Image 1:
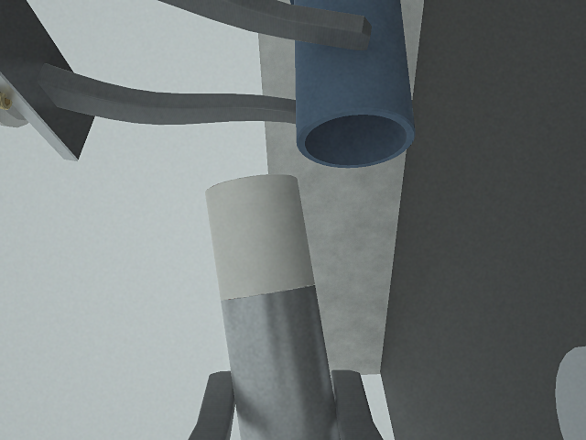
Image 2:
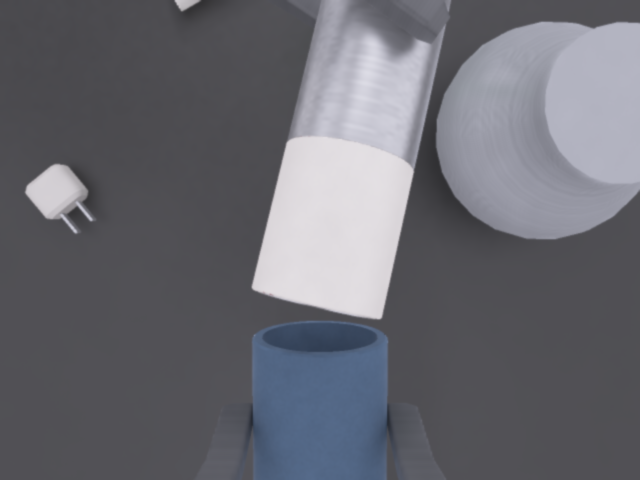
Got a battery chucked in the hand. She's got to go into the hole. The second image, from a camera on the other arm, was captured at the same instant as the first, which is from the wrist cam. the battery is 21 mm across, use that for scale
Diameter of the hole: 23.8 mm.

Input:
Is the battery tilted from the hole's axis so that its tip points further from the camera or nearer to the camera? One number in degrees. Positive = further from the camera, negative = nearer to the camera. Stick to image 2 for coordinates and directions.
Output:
-9
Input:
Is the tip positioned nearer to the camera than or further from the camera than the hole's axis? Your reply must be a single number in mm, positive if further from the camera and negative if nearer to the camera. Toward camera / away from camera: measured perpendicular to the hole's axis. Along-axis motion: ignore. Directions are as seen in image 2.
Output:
-24.2
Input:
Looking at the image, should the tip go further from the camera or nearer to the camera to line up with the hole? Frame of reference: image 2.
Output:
Further
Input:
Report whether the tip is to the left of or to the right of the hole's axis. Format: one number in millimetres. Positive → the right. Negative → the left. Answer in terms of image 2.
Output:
-0.7
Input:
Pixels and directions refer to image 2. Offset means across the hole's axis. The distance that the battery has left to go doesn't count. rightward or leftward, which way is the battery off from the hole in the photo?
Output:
leftward
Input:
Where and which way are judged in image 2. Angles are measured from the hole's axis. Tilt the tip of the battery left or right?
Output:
Right
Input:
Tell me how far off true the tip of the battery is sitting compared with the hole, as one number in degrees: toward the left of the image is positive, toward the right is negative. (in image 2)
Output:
13°
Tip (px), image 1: (251, 185)
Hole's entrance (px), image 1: (355, 142)
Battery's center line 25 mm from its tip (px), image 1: (268, 295)
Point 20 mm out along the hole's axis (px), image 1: (360, 222)
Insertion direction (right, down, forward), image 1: [-0.01, -0.94, 0.34]
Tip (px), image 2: (315, 304)
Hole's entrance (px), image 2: (320, 335)
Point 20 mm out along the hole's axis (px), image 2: (320, 239)
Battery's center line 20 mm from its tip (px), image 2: (343, 183)
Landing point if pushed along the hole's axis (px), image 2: (315, 374)
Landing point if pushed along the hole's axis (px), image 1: (252, 141)
